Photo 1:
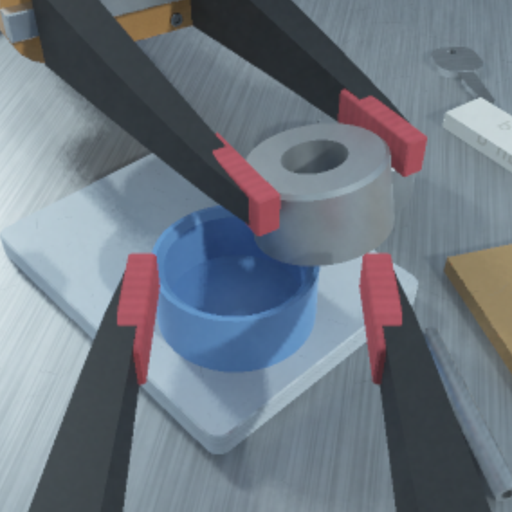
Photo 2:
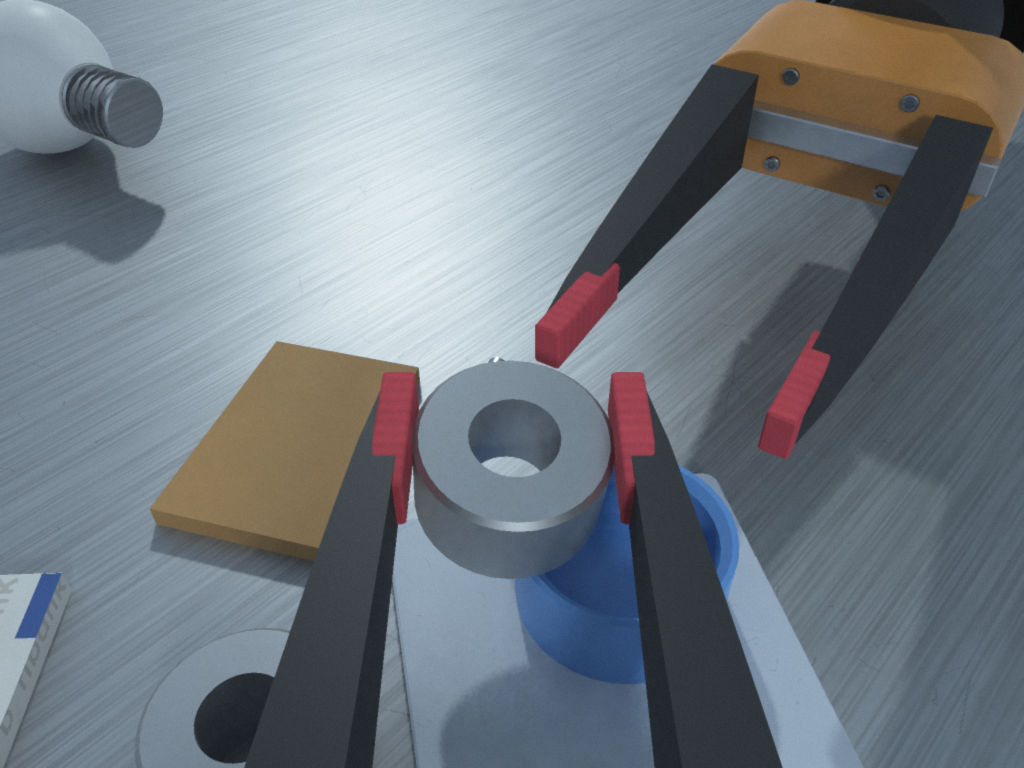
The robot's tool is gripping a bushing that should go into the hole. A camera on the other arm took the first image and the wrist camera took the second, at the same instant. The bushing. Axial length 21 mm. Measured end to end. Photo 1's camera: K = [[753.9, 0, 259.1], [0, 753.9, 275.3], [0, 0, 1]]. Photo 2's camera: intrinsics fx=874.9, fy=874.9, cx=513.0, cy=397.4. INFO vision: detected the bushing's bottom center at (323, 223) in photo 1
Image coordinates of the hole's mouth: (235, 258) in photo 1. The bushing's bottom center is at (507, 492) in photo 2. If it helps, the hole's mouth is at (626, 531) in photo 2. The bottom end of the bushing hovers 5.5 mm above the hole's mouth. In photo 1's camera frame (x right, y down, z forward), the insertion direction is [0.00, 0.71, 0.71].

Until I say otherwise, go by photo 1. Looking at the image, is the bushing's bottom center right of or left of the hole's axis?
right
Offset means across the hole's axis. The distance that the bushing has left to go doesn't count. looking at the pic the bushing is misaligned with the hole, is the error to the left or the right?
to the right
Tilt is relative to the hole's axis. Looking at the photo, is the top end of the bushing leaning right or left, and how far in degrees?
Left, 9.7°
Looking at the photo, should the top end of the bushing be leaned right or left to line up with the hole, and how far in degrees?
Right, 9.7°
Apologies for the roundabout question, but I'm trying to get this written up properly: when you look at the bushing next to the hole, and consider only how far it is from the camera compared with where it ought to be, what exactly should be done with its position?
Move it closer to the camera
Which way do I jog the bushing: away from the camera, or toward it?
toward
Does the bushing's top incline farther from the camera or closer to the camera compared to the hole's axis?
farther
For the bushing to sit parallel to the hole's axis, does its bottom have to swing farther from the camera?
yes
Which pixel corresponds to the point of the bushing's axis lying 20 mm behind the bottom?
(314, 158)
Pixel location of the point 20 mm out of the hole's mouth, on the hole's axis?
(233, 199)
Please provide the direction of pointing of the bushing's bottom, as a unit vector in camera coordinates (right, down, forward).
[0.16, 0.78, 0.60]
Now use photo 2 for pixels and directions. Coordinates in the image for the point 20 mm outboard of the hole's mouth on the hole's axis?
(635, 464)
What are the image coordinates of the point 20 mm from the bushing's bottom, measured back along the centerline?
(514, 438)
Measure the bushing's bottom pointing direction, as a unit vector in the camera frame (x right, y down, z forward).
[-0.07, 0.59, 0.80]
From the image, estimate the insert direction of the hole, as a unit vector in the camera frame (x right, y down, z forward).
[0.00, 0.74, 0.68]
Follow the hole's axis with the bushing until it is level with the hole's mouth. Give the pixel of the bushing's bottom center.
(507, 510)
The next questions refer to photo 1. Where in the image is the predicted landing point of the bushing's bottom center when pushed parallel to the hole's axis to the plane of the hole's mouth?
(321, 238)
